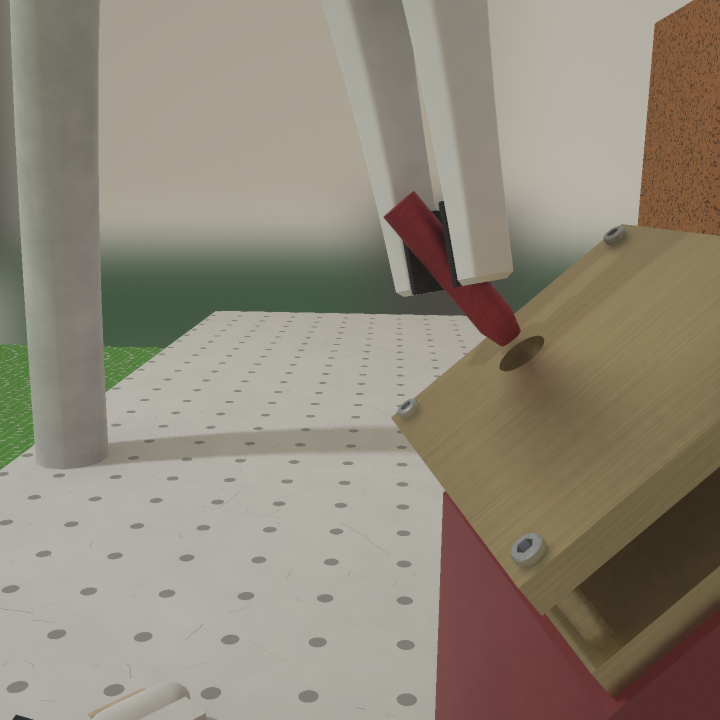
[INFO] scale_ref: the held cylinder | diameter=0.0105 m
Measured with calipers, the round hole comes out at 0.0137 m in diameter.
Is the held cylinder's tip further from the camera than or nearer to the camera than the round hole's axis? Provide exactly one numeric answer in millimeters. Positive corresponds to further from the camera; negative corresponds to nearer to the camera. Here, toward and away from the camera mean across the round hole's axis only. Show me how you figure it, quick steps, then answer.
Tip at [510, 338], round hole at [521, 353]
Gap along the axis ≈ 2.0 mm
Pushed straight in, it lands at [514, 343]
Its miss has a component of 12.0 px further from the camera
Scale that way ≈ 1.45 px/mm
Offset = 12.0 / 1.45 = 8.3 mm
Answer: +8.3
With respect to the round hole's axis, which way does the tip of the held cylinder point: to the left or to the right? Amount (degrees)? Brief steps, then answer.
Tip at [510, 338]
30 mm back along its center line: [439, 252]
If it were straight, that would be at [444, 251]
The difference has a component of 5.2 px to the left
At about 3.89 px/mm, that's 5.2 / 3.89 = 1.3 mm
Its rear end leans asin(1.3 / 30) = 2° that way, so its tip points to the right
Answer: Right, 2°
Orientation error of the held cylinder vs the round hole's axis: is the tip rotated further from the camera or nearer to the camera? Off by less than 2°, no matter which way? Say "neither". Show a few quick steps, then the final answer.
If it were straight, the held cylinder would be seen about 69° from end-on
It's seen about 76° from end-on
Its rear end leans 76 - 69 = 7° further from the camera, so its tip points nearer to the camera
Answer: Nearer
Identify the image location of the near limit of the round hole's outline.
[527, 361]
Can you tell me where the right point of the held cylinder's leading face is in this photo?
[520, 329]
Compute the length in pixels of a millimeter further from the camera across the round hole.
1.5
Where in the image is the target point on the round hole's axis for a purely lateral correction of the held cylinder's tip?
[517, 347]
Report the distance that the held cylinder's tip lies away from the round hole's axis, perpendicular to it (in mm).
8.3 mm
